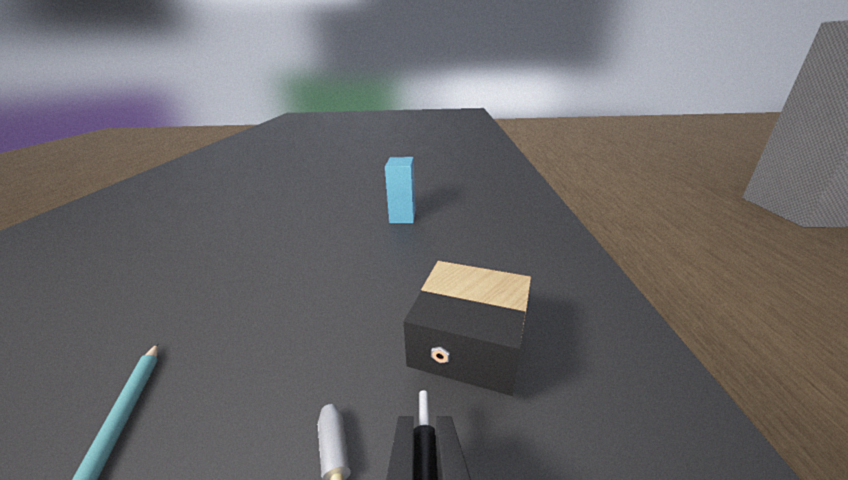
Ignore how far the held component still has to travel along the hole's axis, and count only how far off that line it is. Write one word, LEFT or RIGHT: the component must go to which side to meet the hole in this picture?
RIGHT

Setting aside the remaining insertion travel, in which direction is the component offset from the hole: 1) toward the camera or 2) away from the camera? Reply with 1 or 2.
1

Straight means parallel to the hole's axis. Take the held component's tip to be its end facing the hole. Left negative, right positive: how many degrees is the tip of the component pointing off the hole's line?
-20°

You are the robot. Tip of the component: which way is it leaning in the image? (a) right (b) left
b
